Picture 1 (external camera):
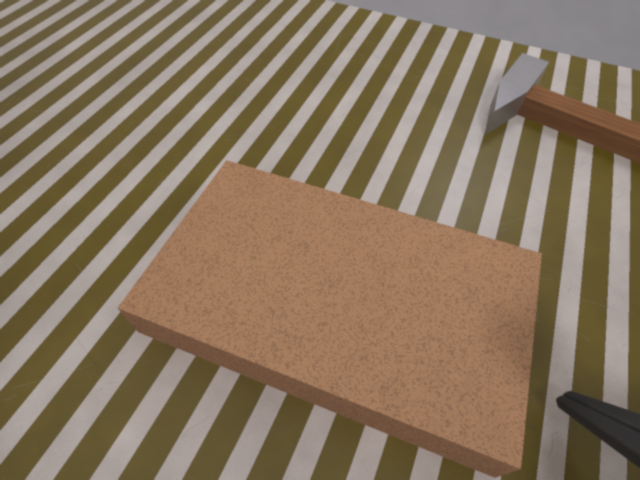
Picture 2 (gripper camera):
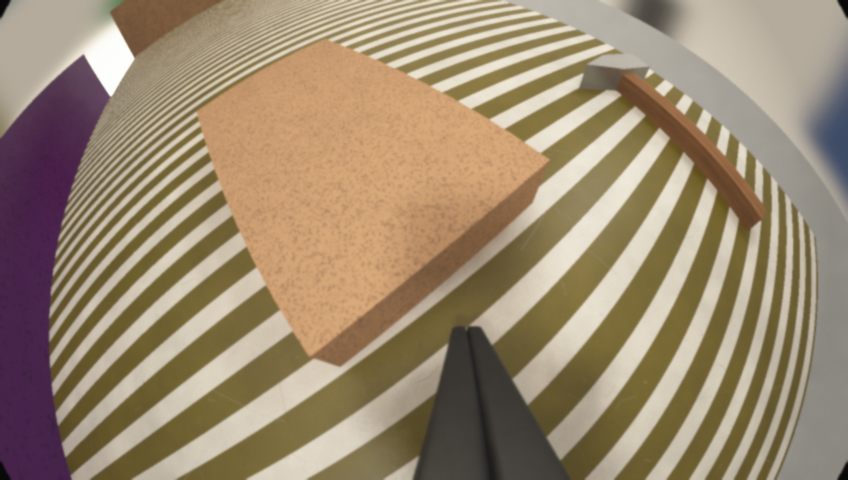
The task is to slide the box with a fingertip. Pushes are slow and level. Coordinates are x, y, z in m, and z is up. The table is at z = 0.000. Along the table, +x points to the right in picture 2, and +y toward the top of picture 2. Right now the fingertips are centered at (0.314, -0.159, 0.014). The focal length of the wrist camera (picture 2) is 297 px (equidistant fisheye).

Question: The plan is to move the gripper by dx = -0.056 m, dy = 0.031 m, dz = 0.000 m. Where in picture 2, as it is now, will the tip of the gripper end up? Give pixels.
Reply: (321, 252)

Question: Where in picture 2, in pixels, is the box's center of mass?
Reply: (321, 137)

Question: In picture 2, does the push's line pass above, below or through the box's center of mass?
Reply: Below it

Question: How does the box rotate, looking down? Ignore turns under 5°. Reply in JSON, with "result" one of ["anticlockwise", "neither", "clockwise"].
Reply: {"result": "clockwise"}

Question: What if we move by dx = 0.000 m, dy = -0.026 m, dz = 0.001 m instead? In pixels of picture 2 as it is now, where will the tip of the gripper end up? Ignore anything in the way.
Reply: (469, 405)

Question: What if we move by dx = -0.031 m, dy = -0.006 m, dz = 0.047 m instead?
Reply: (332, 311)

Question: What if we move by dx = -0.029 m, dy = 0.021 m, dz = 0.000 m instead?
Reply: (386, 276)
